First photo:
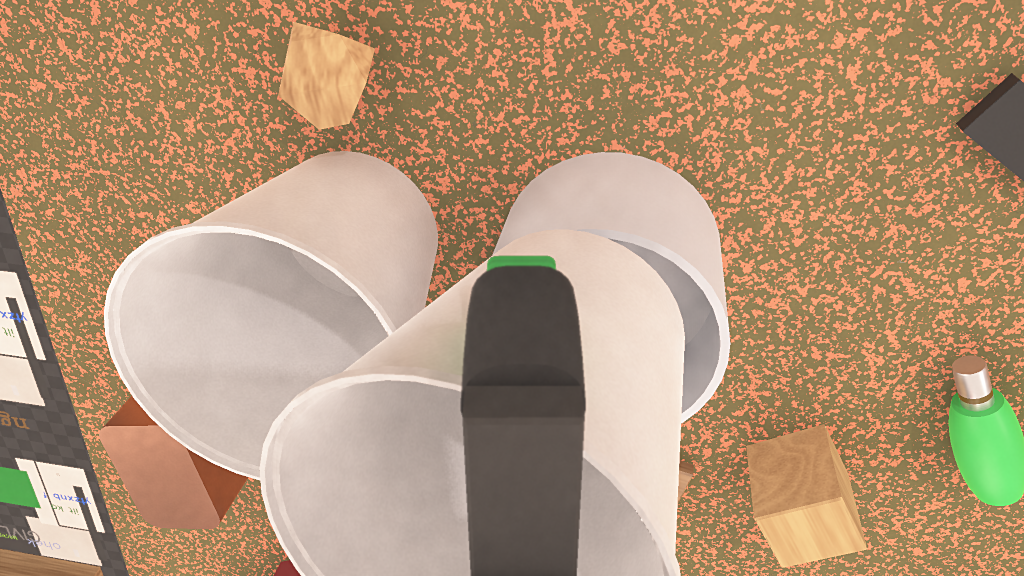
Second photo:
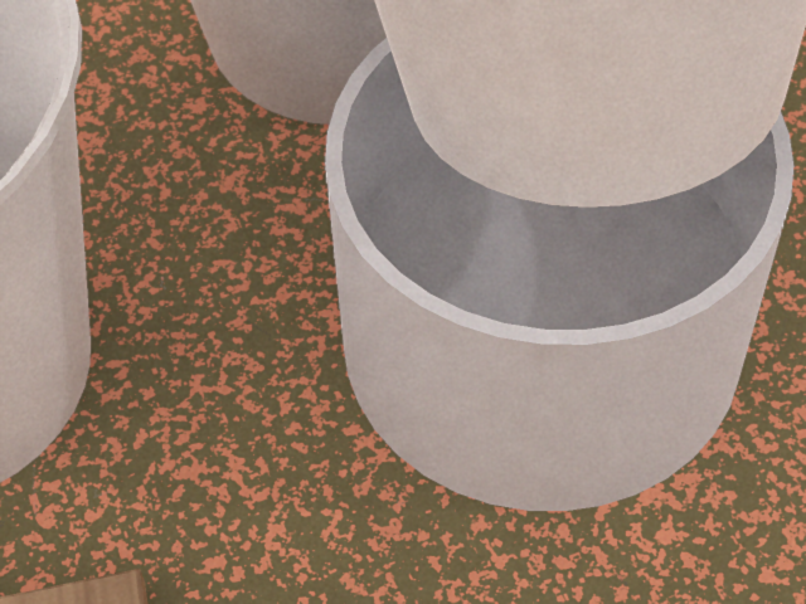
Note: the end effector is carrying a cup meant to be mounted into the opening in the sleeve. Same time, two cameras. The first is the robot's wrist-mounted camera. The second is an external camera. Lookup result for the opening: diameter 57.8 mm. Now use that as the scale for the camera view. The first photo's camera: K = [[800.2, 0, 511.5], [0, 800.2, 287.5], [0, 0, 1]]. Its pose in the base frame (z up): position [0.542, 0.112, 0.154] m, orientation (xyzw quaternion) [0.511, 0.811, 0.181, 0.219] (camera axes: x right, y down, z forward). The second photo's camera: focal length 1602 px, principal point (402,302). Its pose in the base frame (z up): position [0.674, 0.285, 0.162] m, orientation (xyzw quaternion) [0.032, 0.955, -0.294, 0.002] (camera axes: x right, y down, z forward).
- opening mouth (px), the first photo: (596,344)
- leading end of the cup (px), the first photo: (575,326)
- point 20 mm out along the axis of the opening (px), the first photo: (588,397)
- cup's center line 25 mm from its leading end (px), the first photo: (541,392)
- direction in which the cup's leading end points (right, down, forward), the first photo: [0.34, -0.50, 0.80]
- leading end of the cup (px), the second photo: (595,78)
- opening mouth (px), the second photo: (557,149)
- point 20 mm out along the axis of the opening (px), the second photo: (566,45)
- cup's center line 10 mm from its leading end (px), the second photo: (593,17)
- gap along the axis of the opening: 5 mm
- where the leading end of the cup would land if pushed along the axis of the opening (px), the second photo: (592,104)
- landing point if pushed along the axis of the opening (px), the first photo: (577,314)

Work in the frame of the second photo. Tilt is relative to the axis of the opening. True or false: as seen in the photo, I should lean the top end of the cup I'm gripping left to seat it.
False

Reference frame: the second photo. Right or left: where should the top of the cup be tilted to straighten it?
right

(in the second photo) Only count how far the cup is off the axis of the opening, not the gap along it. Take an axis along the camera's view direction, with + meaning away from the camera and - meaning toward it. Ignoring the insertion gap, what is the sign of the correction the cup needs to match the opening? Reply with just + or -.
-

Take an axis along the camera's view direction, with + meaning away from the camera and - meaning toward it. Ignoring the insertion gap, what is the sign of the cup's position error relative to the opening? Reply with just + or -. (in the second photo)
+

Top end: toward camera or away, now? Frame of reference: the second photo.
away

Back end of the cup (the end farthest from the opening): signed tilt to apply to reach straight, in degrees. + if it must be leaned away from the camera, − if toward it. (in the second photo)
-8°
